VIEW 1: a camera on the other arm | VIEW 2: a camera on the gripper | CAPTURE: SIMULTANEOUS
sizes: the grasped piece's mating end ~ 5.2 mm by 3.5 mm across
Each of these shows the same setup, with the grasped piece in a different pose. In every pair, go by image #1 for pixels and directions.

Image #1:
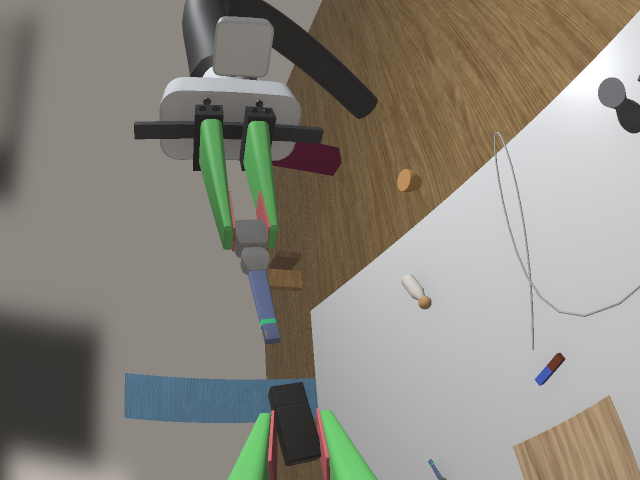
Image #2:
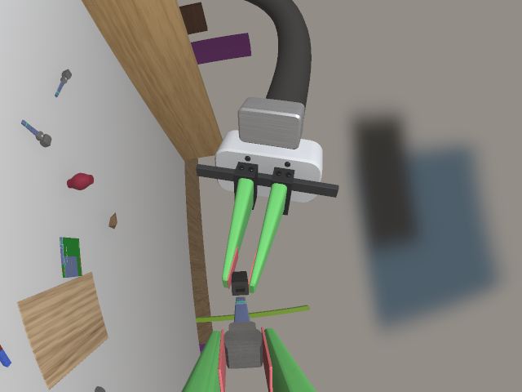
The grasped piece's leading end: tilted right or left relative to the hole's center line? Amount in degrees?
0°
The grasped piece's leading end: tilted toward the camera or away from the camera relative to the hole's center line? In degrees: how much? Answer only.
0°
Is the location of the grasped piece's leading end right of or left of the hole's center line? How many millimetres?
0.0 mm
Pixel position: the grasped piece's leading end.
(272, 341)
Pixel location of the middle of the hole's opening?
(284, 389)
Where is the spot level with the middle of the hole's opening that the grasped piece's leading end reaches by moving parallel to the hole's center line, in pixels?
(284, 389)

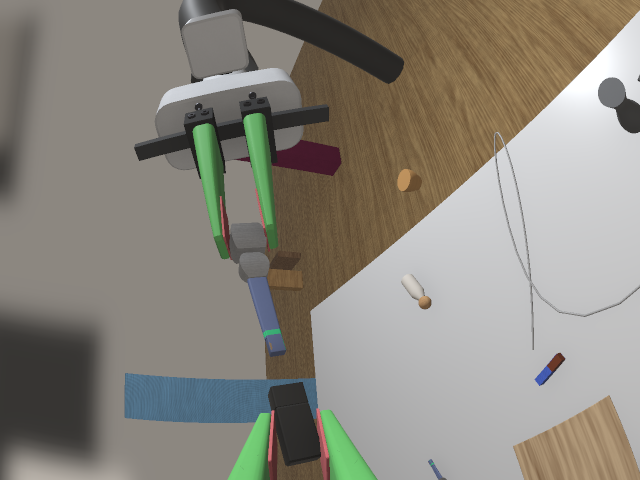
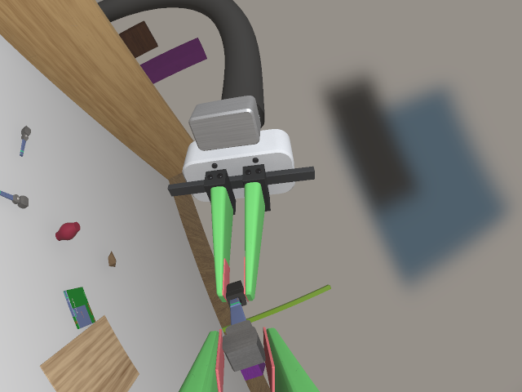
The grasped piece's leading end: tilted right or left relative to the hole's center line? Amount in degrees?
2° right
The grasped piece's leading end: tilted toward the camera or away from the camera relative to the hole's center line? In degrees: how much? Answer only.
1° away
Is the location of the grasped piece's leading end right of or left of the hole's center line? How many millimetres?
0.7 mm right
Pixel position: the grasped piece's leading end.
(278, 353)
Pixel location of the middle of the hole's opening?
(284, 389)
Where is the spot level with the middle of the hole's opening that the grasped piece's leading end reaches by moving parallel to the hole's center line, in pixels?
(286, 384)

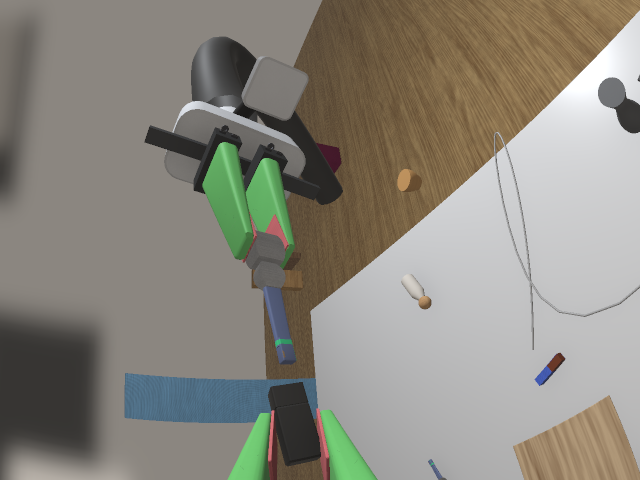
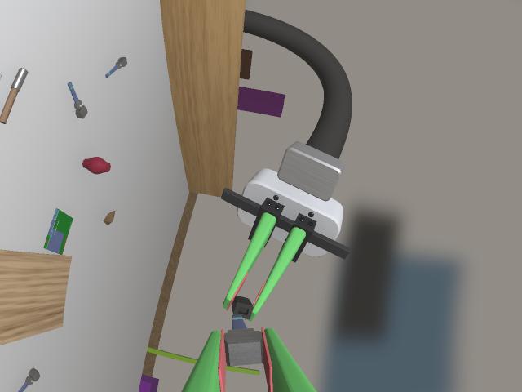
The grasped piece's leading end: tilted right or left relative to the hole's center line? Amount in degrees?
2° left
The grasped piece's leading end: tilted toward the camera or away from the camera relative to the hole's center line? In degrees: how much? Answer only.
1° away
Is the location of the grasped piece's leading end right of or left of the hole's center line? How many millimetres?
3.2 mm right
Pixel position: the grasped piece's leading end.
(288, 362)
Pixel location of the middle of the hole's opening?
(284, 389)
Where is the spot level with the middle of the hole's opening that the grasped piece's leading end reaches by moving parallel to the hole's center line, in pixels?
(295, 390)
